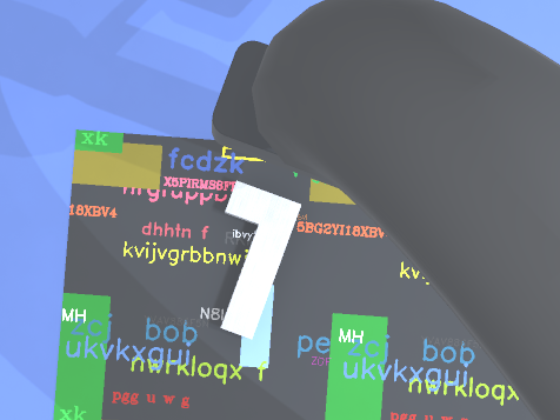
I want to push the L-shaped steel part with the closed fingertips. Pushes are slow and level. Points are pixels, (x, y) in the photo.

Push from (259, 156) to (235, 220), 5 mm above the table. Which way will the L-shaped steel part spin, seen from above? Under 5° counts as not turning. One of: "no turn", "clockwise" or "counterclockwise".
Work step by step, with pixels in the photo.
In the photo, it goes mostly down.
The center of mass is at (258, 253).
The push's line passes left of the center of mass.
Pushing down, left of the center of mass, turns it counterclockwise.
Answer: counterclockwise
